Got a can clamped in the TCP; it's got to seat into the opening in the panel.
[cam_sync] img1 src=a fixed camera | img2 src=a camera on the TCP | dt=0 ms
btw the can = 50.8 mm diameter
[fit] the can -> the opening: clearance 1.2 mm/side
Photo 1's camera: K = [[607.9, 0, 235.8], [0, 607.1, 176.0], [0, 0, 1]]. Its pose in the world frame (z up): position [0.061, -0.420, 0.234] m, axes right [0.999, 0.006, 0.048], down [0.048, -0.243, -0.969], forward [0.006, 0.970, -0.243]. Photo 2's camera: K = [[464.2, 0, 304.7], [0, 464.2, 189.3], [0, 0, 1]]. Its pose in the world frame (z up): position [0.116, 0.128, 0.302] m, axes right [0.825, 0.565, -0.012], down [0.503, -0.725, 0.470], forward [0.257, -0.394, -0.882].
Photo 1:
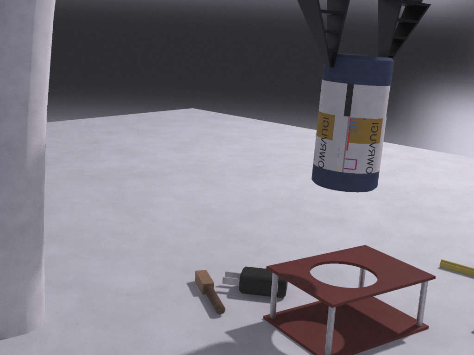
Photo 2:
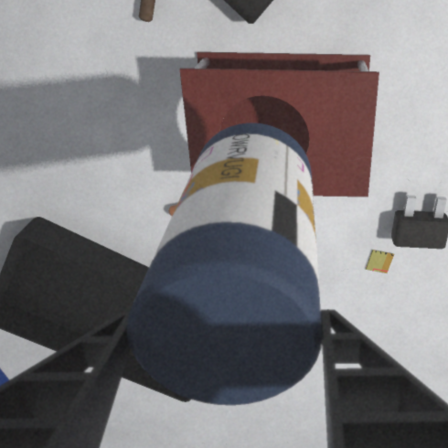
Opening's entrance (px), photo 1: (343, 273)
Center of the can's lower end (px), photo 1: (343, 184)
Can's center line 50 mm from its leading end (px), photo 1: (351, 120)
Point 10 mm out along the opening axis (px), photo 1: (344, 261)
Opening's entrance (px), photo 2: (264, 139)
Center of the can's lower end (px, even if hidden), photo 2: (254, 175)
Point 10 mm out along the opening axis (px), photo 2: (262, 146)
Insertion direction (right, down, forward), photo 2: [0.01, -0.47, 0.88]
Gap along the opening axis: 70.1 mm
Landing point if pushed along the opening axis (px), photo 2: (267, 121)
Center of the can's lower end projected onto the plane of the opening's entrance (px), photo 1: (336, 268)
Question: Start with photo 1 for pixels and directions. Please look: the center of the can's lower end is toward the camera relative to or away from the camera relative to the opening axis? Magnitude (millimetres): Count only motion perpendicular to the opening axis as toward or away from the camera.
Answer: Away, 9.4 mm
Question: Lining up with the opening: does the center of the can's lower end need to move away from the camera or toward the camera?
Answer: Toward
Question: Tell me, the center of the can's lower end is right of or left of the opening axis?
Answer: Left
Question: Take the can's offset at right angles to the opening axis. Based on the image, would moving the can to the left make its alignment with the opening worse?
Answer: Yes
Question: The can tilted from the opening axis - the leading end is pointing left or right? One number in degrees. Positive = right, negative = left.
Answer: -1.3
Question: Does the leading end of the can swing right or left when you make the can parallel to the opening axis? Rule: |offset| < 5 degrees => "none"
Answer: none
